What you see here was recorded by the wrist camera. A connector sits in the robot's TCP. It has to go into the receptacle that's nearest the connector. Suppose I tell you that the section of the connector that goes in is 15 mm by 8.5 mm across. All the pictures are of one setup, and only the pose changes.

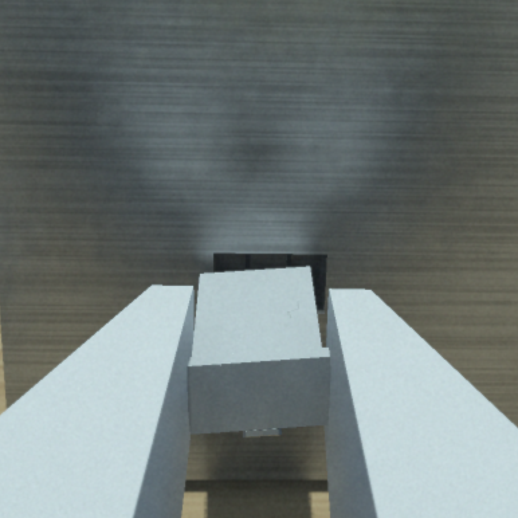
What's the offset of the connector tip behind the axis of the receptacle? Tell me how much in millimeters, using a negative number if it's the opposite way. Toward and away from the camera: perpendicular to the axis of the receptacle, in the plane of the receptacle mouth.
1

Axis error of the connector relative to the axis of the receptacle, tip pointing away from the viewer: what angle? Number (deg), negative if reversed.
-1
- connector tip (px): [257, 296]
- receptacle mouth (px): [269, 284]
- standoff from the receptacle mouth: 2 mm

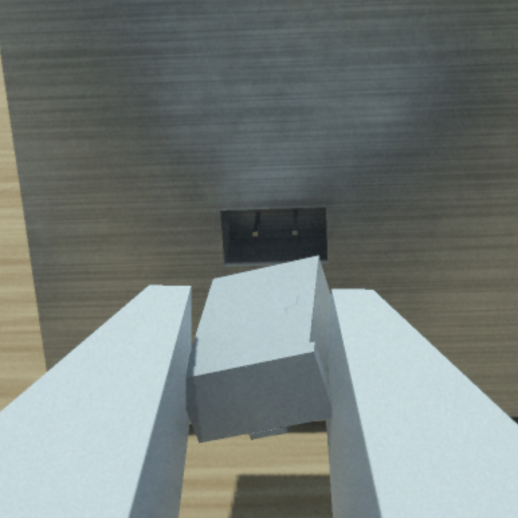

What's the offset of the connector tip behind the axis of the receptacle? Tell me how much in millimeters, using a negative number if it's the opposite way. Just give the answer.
2

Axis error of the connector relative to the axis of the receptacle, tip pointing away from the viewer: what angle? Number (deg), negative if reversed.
-2
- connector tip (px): [274, 293]
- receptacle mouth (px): [274, 237]
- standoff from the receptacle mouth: 14 mm
